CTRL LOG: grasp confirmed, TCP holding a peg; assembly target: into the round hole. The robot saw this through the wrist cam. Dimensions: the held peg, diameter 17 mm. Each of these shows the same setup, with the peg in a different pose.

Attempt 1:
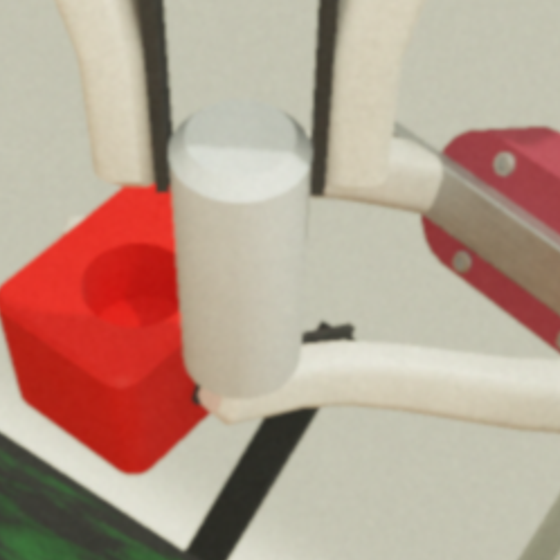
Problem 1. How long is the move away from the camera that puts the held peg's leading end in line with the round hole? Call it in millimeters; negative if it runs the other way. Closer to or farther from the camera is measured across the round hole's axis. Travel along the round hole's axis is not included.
18.5
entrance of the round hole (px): (136, 284)
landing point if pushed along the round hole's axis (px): (242, 372)
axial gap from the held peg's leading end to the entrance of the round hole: 2.5 mm

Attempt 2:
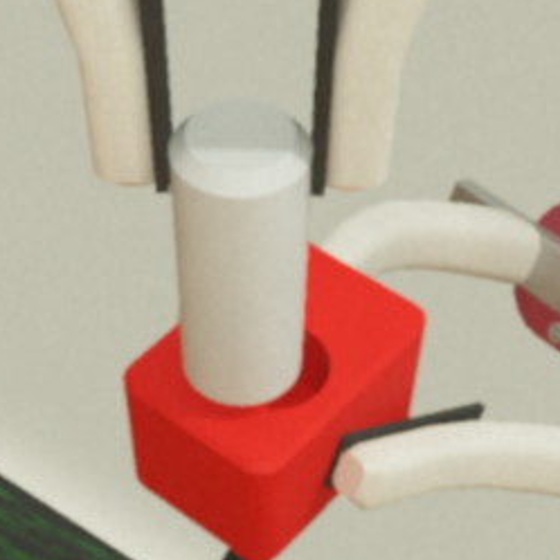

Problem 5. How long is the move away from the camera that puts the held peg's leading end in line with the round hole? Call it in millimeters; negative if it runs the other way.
2.4
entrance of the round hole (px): (272, 364)
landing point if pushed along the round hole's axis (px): (242, 376)
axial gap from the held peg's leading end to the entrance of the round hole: 1.6 mm

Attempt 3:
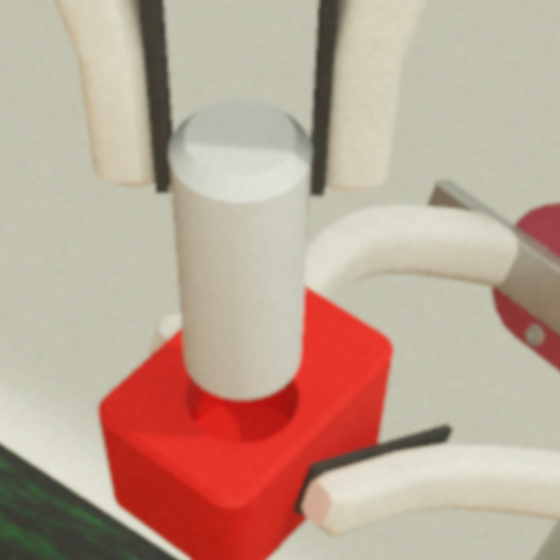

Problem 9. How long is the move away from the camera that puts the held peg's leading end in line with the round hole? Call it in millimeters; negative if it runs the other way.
0.0
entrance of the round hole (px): (242, 396)
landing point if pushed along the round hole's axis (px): (242, 396)
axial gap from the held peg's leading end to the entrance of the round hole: 8.4 mm

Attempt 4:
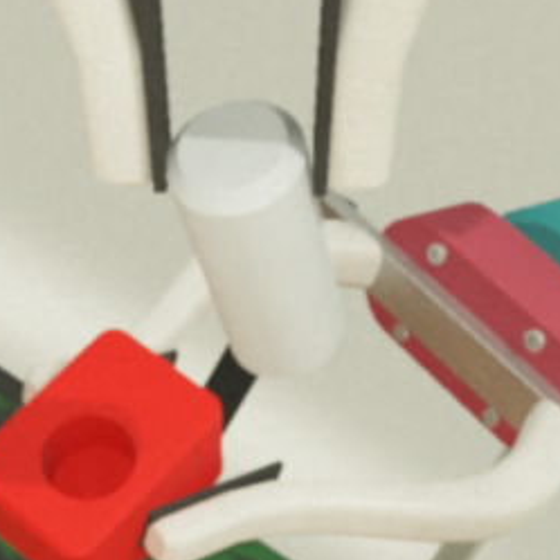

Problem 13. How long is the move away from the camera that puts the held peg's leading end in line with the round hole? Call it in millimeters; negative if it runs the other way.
5.8
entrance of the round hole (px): (88, 457)
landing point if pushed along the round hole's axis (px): (281, 464)
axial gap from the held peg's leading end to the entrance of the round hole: 41.7 mm

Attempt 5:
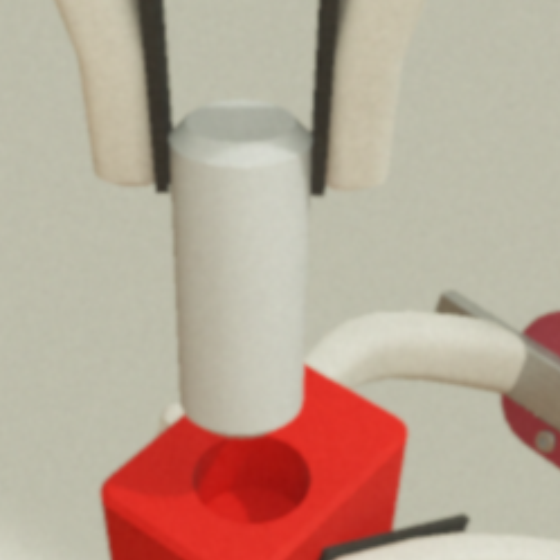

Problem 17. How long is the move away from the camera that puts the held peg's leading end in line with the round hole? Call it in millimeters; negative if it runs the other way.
-2.9
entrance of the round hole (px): (251, 477)
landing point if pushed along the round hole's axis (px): (241, 462)
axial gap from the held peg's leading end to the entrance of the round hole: 10.8 mm

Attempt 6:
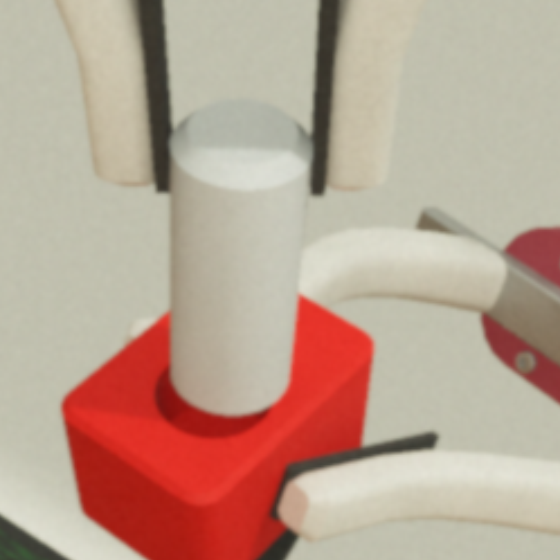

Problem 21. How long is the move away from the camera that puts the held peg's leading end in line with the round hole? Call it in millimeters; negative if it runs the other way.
-1.4
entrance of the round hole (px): (214, 392)
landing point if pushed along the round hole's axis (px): (229, 384)
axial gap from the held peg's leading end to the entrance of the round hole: 0.6 mm

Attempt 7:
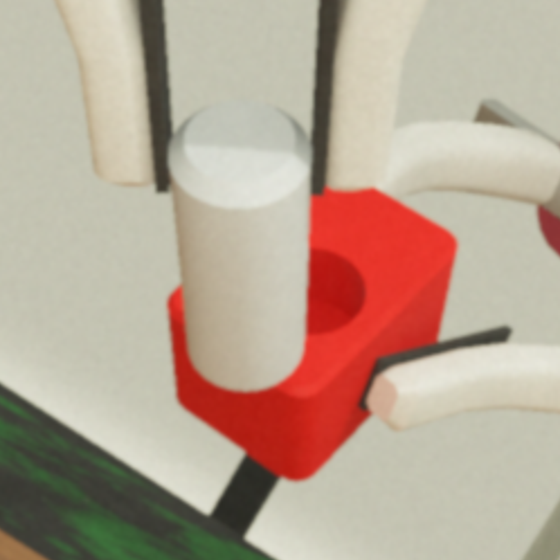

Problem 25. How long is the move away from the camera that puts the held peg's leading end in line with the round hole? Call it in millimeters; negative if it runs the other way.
13.4
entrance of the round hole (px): (310, 290)
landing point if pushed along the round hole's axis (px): (246, 358)
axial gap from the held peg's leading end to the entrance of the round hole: 1.9 mm

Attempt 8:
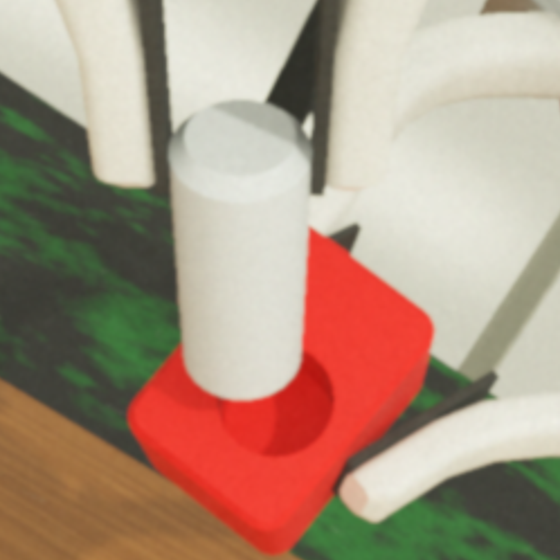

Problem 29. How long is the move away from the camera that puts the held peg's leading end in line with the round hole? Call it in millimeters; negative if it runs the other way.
-5.9
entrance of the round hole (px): (275, 399)
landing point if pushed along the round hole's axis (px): (243, 366)
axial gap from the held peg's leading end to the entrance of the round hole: 2.5 mm
